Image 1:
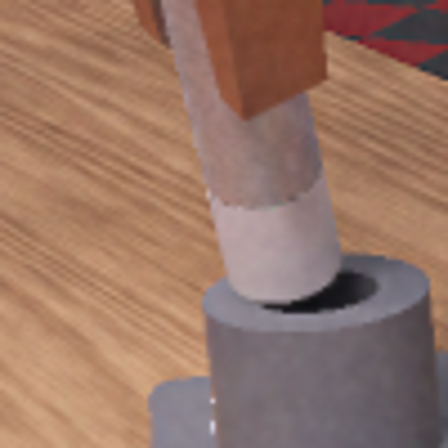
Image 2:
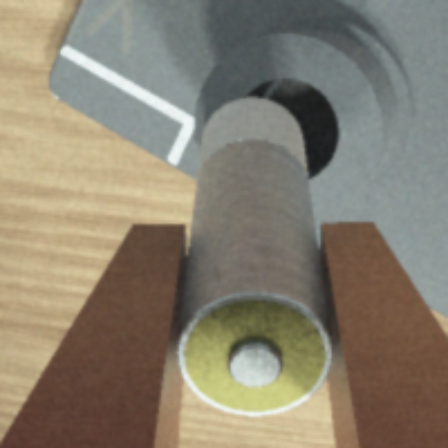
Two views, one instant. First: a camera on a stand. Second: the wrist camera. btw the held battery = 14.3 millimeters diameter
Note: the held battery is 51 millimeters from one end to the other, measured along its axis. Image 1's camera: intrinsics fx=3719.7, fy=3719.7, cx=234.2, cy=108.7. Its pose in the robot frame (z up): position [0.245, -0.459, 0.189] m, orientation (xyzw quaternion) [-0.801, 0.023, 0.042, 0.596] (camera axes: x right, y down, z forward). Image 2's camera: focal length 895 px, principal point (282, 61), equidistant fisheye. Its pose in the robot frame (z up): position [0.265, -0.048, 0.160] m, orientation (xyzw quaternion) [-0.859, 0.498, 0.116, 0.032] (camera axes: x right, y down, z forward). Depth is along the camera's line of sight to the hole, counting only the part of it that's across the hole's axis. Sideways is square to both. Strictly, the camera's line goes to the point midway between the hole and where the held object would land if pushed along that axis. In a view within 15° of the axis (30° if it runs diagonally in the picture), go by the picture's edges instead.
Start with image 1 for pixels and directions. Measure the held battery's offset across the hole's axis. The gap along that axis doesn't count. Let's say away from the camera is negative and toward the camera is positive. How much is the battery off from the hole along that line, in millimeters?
-3.1 mm

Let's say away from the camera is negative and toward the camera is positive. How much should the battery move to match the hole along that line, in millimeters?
+3.1 mm

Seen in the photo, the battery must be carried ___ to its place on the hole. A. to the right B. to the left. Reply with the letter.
A

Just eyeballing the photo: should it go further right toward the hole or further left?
It should go further right.

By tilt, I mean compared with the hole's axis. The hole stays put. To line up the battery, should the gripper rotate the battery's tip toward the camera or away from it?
Rotate the tip 20° toward the camera.

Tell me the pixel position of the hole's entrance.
(315, 291)

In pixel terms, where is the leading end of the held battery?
(285, 267)

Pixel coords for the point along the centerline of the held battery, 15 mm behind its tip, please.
(263, 172)

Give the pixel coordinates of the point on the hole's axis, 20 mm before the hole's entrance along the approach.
(300, 135)

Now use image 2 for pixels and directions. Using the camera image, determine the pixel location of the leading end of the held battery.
(252, 144)

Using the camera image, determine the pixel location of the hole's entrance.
(286, 131)

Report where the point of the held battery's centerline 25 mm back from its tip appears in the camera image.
(253, 229)

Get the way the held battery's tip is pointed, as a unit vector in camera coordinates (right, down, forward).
[-0.04, -0.31, 0.95]

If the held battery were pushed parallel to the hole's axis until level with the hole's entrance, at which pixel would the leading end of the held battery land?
(256, 141)

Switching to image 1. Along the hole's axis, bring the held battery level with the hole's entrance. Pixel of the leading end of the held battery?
(286, 285)
